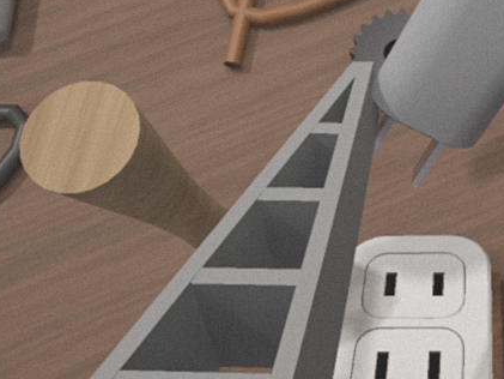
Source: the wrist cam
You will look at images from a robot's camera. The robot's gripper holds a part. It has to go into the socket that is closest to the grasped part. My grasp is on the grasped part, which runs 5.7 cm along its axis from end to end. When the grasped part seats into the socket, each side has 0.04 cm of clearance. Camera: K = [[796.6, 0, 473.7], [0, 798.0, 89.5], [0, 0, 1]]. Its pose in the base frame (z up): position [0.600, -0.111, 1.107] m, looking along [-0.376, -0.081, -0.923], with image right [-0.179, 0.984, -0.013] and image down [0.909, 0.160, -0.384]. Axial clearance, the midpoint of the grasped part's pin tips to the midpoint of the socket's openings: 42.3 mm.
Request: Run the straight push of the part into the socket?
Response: Not yet. Swing the part's rear end 31° to the left and 3° toward the viewer, pivoting on its tip. Shift the part 3.1 mm to the right and 0.5 mm toward the viewer. Then guide it straight in.
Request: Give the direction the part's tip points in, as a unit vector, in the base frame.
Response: [0.61, -0.40, -0.68]
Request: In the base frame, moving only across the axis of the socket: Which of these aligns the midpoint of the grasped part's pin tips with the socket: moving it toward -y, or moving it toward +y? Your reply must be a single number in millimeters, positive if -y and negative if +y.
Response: -3.1
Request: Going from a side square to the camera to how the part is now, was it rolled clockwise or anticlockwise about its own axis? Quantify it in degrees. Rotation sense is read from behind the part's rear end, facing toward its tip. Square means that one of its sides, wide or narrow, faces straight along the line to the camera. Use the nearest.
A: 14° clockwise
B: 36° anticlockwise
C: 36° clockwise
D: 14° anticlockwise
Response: D
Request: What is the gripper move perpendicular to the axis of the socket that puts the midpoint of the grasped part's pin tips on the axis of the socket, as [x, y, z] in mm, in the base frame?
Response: [-0.5, 3.1, 0.0]
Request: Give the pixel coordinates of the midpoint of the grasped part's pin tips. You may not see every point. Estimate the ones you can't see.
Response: [390, 168]
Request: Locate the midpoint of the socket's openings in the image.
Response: [414, 284]
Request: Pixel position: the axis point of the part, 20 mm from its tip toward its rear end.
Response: [430, 103]
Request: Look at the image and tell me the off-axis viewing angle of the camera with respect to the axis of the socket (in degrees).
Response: 39
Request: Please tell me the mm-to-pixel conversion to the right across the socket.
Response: 3.8
